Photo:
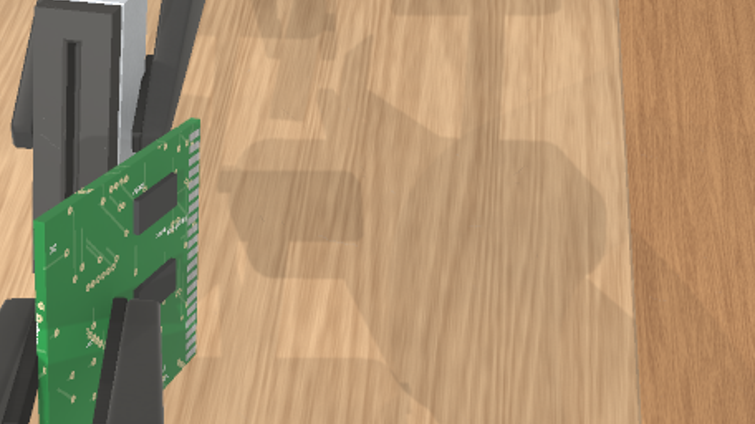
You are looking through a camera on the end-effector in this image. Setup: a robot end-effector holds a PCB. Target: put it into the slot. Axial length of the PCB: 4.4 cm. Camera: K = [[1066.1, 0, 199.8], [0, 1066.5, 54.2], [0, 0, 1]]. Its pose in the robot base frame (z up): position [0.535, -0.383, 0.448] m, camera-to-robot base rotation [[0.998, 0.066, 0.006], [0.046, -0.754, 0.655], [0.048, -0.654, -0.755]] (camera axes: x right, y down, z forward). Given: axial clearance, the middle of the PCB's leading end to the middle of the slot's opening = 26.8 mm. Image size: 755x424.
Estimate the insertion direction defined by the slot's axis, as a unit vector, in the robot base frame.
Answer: [0.18, 0.83, -0.52]
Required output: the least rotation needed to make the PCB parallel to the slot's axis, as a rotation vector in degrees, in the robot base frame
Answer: [0, 8, 12]
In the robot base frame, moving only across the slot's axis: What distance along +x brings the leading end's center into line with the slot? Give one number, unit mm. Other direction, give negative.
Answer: -29.0
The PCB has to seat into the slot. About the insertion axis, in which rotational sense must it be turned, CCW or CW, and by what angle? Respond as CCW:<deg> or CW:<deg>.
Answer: CW:2
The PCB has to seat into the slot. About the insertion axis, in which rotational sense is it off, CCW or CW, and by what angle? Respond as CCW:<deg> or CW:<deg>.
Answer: CCW:2
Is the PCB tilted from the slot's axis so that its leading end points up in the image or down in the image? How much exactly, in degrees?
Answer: Down, 1 deg
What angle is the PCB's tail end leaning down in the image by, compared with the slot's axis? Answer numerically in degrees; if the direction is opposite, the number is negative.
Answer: -1
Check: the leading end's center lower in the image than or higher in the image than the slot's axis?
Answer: Lower
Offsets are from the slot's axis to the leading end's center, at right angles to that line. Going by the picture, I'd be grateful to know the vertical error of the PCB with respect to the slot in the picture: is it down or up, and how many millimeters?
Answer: Down, 3.0 mm
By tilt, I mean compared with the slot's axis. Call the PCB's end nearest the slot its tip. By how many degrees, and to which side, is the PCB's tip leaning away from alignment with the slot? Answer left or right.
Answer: 15 degrees, right
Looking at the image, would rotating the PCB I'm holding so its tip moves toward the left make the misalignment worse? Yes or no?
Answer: No
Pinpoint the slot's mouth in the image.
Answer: x=70, y=149
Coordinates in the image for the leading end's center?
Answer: x=194, y=238
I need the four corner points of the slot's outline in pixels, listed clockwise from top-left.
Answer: x=66, y=42, x=77, y=44, x=74, y=250, x=63, y=248
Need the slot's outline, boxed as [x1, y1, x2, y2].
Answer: [63, 42, 77, 250]
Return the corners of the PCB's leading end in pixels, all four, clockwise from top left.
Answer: x=191, y=118, x=200, y=119, x=196, y=352, x=188, y=350
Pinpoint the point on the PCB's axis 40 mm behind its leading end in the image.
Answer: x=59, y=357
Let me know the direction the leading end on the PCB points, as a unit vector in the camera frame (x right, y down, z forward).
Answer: [0.43, -0.23, 0.87]
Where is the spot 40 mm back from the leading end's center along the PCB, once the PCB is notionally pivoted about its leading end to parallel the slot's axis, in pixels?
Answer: x=132, y=377
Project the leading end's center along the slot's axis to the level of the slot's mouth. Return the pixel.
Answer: x=222, y=175
